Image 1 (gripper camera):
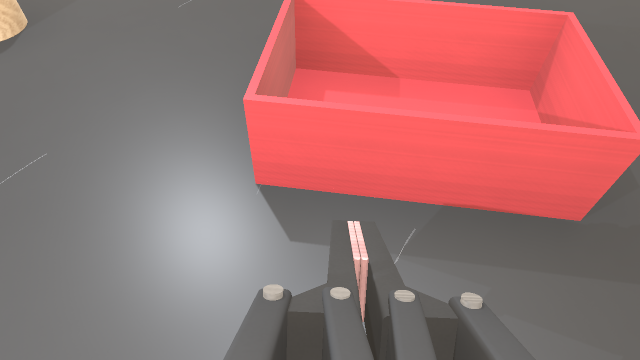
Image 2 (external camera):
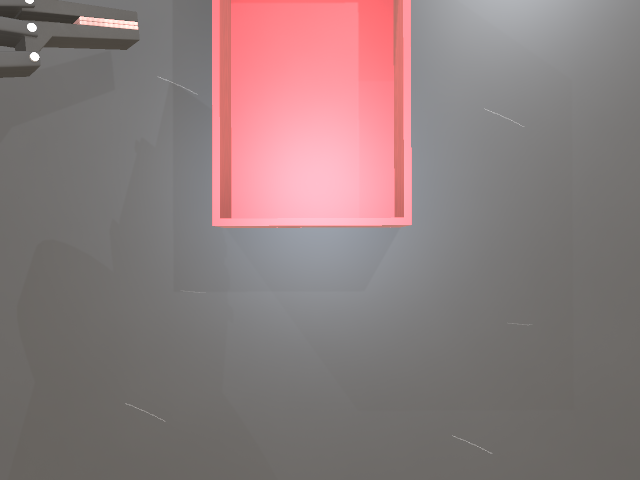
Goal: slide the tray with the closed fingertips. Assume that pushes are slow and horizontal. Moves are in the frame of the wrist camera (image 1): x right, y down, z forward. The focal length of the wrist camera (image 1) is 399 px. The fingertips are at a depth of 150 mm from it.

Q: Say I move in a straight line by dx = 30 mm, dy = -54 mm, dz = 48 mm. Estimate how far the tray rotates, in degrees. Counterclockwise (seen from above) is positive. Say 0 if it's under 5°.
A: 0
